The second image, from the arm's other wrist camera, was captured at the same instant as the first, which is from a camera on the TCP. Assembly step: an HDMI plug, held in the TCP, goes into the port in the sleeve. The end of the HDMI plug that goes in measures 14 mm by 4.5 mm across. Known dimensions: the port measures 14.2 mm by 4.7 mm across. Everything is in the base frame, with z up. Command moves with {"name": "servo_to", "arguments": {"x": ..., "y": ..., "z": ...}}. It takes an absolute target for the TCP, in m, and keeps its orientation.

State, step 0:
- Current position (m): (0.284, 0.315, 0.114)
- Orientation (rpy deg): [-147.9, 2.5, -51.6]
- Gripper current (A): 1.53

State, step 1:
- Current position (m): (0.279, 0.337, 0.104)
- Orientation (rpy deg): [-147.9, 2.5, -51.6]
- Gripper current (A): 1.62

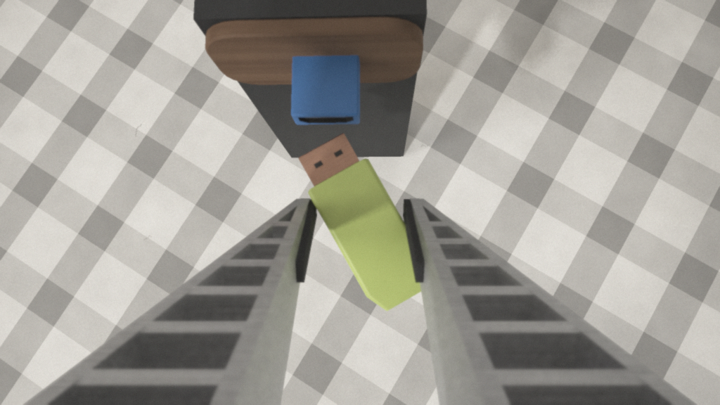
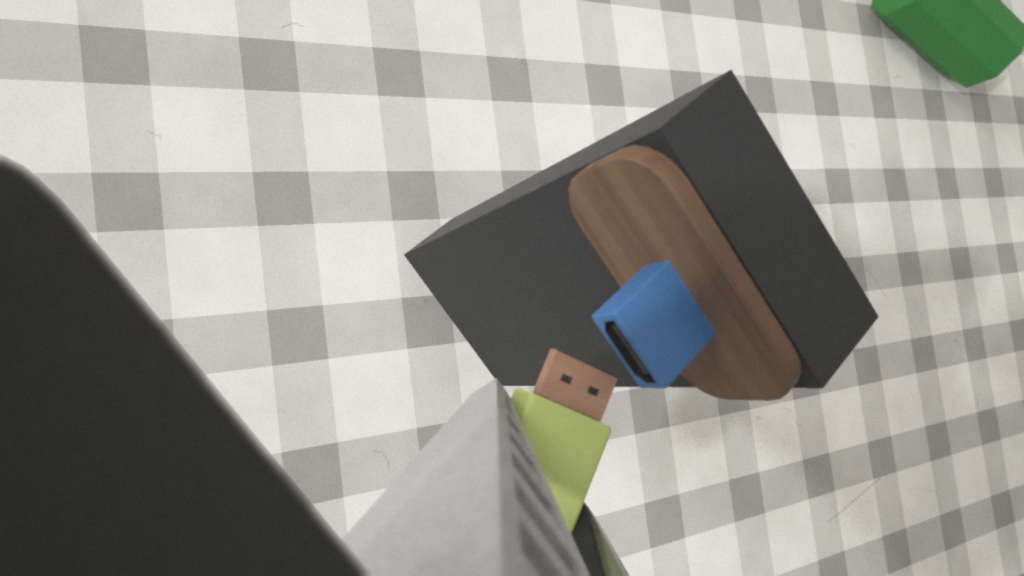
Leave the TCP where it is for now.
{"name": "servo_to", "arguments": {"x": 0.279, "y": 0.337, "z": 0.104}}
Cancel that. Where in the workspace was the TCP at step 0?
(0.284, 0.315, 0.114)
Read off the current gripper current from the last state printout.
1.62 A
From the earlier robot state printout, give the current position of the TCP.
(0.279, 0.337, 0.104)
